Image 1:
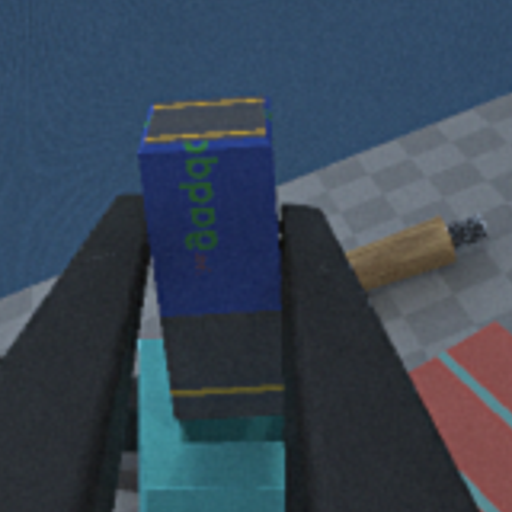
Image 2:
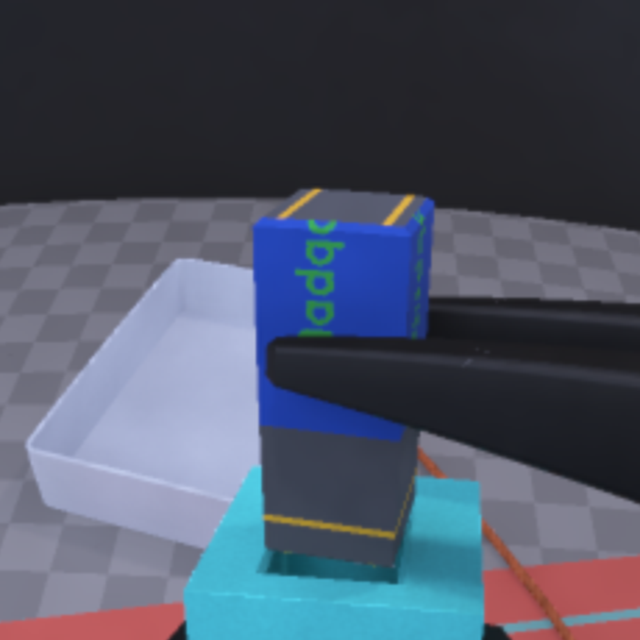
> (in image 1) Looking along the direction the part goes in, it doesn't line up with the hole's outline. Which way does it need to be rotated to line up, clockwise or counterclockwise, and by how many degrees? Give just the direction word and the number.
counterclockwise 6.3

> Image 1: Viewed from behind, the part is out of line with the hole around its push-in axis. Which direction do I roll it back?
Counterclockwise

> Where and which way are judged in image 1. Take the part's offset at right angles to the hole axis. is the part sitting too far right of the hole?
no

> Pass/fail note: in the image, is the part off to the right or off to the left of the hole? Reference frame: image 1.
Off to the left

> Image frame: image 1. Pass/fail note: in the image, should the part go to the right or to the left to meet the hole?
To the right

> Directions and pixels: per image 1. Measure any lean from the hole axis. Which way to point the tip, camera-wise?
Toward the camera.

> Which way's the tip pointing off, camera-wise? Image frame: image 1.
Away from the camera.

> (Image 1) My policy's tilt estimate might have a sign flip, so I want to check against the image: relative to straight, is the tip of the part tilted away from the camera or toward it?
The tip is tilted away from the camera.

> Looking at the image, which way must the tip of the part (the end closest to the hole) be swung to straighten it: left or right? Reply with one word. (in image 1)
left

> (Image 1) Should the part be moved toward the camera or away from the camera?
away from the camera
